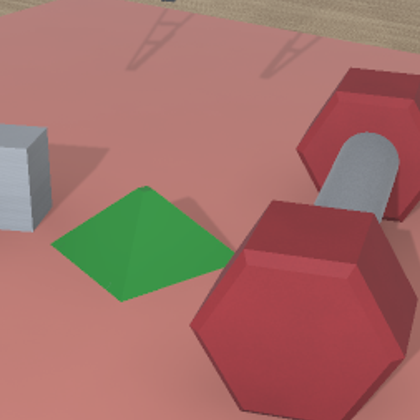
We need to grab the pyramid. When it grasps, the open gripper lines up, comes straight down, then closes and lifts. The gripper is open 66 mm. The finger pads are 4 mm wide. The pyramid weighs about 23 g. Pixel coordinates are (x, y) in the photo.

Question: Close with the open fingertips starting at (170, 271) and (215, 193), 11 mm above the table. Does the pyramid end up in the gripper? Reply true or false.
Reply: false
